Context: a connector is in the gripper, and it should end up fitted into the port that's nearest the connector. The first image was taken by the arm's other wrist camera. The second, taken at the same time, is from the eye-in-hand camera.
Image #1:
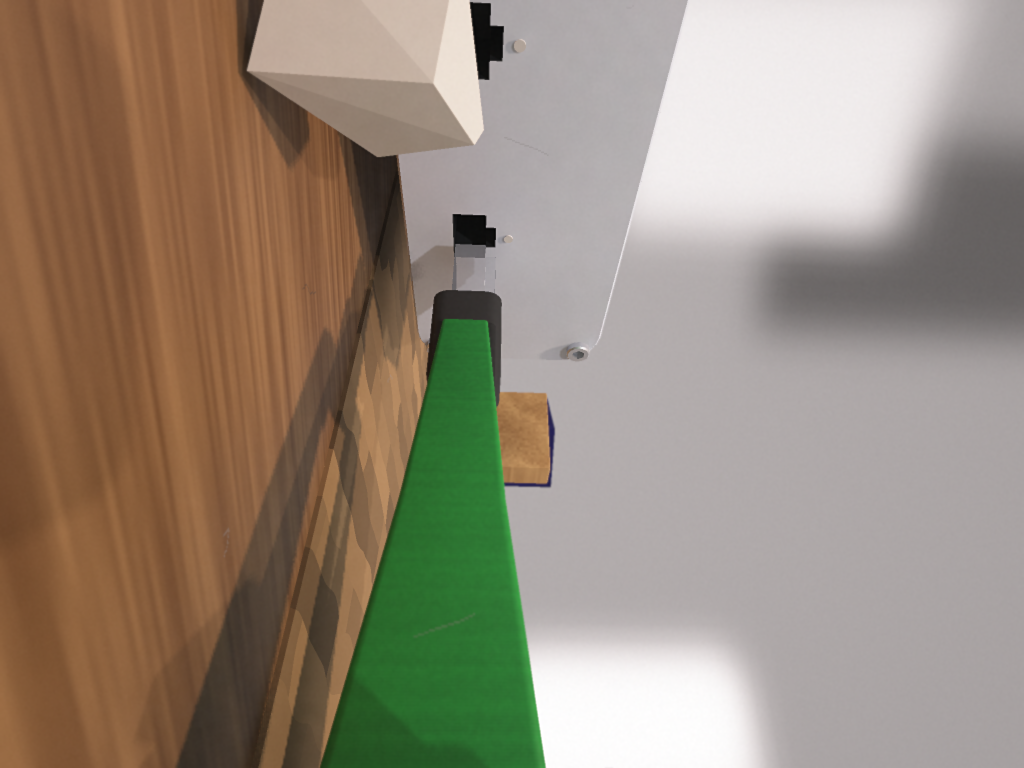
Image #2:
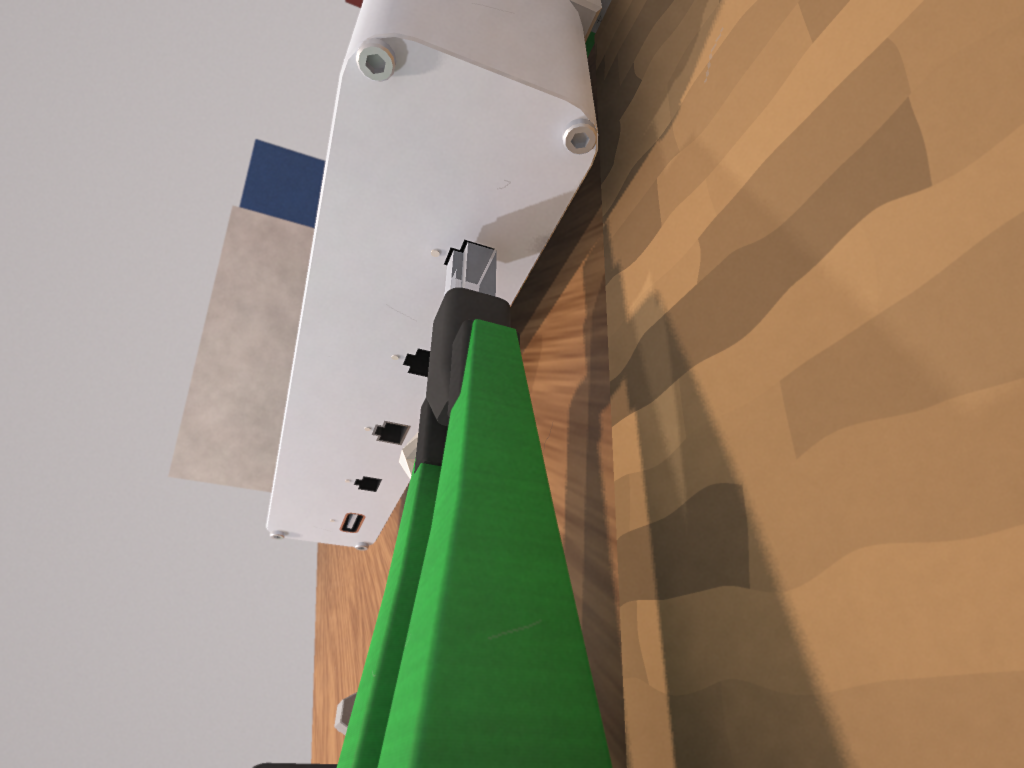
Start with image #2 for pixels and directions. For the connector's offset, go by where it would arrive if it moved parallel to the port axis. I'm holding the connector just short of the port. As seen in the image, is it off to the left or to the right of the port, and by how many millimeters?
To the right, 1 mm

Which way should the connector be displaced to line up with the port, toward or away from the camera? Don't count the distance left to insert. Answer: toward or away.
away

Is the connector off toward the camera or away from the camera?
toward the camera
